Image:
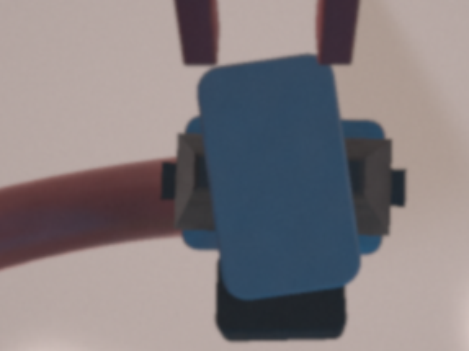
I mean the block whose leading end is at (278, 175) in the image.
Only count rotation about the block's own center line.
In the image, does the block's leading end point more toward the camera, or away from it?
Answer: toward

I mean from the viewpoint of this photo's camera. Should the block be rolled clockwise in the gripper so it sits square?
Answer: yes

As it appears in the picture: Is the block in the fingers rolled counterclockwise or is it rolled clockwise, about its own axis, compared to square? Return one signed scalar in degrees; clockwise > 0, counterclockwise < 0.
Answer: -10

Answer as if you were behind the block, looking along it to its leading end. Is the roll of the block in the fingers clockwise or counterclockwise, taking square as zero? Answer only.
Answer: clockwise
